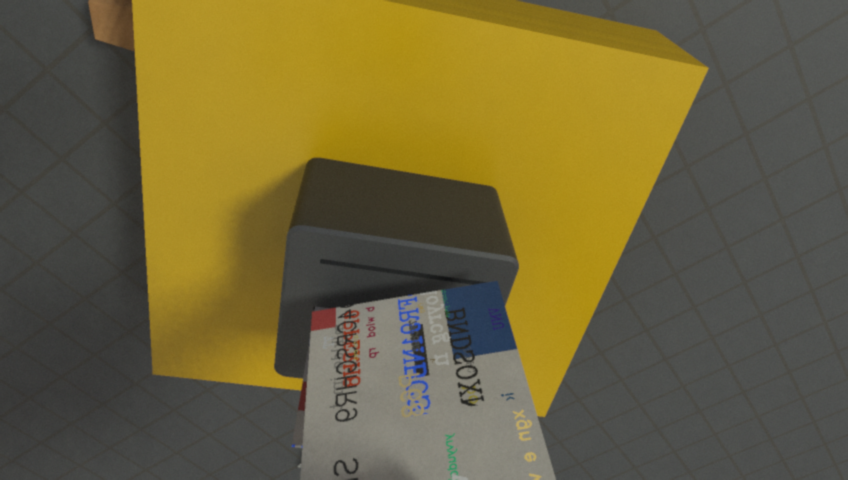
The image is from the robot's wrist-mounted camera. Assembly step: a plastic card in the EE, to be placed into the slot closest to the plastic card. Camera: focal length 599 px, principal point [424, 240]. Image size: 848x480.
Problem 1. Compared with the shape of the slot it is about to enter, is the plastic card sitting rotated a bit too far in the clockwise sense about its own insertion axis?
No
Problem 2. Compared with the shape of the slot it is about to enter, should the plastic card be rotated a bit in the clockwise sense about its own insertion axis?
Yes
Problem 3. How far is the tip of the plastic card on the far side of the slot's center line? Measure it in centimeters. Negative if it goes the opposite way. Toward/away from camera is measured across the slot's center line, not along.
-0.06
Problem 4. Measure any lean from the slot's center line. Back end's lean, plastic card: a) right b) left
a
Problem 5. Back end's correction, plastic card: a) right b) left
b
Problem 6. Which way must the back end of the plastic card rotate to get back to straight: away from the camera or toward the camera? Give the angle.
Toward the camera, 4°
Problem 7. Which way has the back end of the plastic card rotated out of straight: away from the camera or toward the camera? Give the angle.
Away from the camera, 4°
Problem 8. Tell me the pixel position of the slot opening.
[410, 273]
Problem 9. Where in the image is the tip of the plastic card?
[405, 296]
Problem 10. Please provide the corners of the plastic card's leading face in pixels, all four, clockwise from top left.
[317, 310], [492, 281], [492, 283], [317, 312]
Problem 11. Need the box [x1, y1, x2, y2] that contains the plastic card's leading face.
[317, 281, 492, 312]
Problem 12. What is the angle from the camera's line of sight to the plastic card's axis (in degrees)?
43°
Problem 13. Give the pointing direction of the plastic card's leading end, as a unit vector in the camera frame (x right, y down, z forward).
[-0.10, -0.61, 0.79]
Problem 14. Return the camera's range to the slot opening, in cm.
18.3 cm
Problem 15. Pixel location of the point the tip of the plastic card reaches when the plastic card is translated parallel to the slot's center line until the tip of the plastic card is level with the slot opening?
[404, 272]
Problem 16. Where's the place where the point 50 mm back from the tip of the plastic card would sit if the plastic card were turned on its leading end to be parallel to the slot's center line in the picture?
[408, 441]
